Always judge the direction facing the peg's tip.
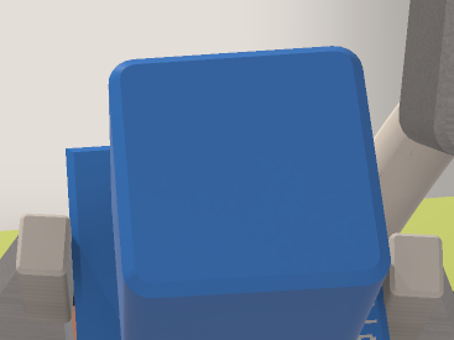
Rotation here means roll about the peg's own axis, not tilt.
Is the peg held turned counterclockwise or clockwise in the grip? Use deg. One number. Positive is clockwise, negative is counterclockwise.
-7.1
